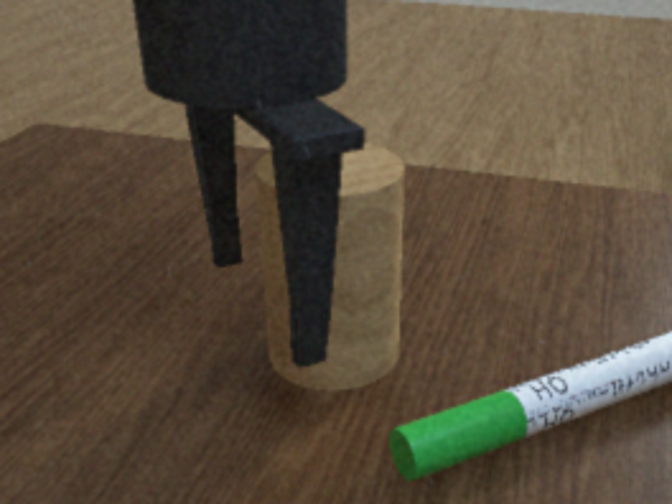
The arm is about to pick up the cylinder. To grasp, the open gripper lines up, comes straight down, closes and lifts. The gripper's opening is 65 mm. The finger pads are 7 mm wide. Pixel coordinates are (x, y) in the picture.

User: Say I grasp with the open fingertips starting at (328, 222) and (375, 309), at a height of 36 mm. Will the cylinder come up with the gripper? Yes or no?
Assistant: Yes
